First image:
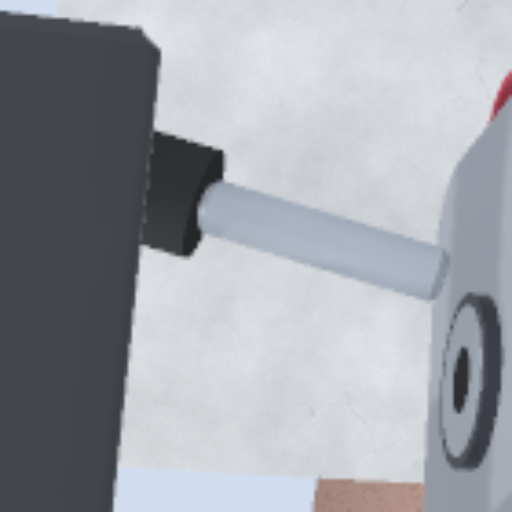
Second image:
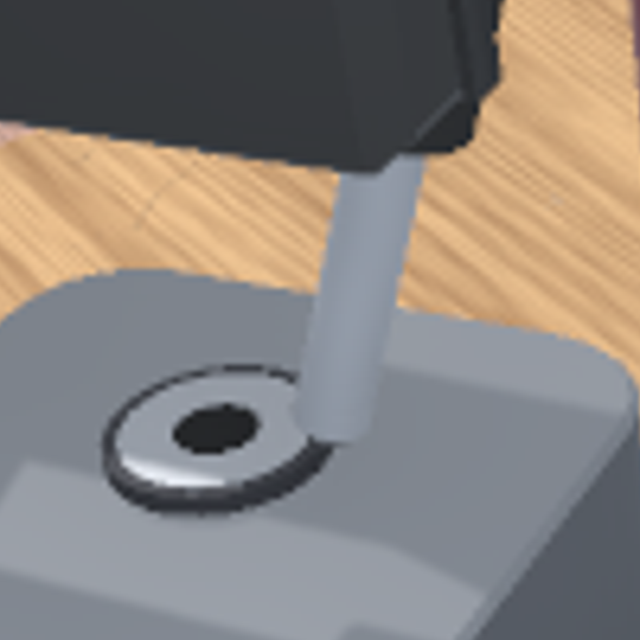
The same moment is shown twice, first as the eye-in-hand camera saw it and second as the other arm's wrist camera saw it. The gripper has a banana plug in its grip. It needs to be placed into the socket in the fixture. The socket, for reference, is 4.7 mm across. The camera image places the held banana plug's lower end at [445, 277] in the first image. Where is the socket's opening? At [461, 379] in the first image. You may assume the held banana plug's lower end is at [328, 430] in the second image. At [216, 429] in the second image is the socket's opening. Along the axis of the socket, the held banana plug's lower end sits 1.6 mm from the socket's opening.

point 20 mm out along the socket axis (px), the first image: [169, 357]
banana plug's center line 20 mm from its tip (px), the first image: [177, 196]
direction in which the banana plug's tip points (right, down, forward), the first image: [0.96, 0.29, 0.02]
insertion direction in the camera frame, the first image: [0.95, 0.13, 0.29]
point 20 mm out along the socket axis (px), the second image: [154, 92]
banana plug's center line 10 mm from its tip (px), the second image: [363, 260]
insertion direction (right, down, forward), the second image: [0.12, 0.84, 0.53]
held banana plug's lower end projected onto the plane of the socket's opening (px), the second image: [332, 457]
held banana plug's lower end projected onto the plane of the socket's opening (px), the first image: [466, 279]
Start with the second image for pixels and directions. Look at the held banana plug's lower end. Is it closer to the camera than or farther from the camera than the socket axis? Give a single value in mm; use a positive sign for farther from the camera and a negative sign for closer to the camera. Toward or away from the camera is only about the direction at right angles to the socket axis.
-4.4
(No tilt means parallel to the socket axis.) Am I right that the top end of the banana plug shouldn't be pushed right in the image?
Yes
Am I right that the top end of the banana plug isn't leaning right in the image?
No
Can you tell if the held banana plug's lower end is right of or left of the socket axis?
right
